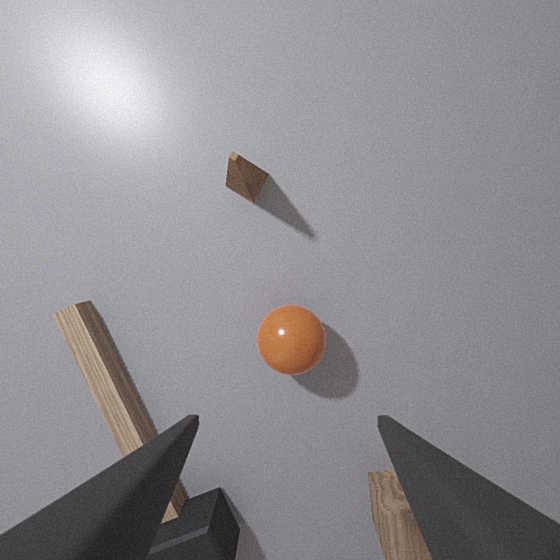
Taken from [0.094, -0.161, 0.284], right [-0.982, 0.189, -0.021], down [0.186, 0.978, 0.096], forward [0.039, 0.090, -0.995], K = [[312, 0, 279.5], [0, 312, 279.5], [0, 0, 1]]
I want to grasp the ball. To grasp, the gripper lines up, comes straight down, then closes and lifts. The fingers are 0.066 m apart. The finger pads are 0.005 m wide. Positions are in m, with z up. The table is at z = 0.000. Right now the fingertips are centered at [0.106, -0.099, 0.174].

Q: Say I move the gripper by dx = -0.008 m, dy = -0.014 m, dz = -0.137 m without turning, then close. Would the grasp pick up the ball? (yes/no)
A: no

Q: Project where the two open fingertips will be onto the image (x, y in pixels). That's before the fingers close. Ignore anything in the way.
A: [252, 309] and [335, 309]

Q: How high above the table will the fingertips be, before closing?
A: 0.037 m

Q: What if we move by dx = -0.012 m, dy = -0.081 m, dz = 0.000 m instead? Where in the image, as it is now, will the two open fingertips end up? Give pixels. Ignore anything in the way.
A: [182, 195] and [373, 192]

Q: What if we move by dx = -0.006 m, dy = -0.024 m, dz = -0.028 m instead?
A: [218, 335] and [364, 334]
